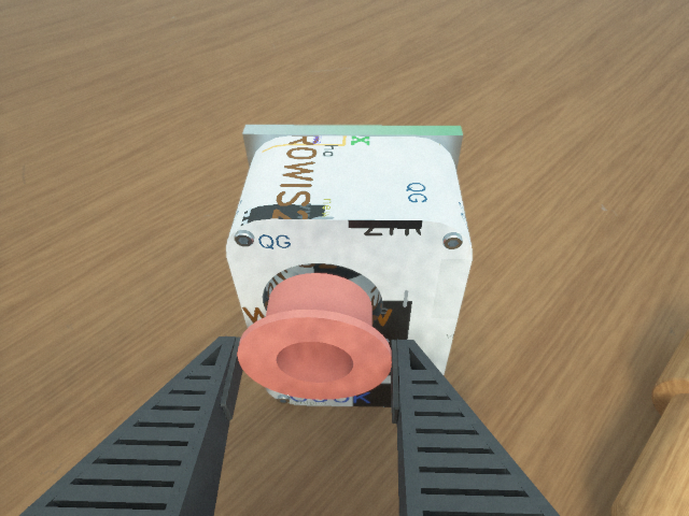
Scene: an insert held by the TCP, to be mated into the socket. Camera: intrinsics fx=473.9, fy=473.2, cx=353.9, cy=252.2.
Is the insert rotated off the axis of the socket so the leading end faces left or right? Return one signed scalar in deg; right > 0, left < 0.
0
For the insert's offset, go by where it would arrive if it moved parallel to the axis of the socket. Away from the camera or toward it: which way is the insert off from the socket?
toward
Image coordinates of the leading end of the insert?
[320, 307]
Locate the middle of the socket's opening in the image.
[322, 304]
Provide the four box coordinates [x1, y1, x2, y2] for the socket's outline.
[262, 263, 382, 338]
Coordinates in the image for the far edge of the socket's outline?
[319, 337]
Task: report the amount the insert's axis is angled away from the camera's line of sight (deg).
53
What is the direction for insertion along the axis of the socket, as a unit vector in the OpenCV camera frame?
[0.03, -0.72, 0.70]
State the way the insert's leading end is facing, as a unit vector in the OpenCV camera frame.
[0.03, -0.72, 0.70]
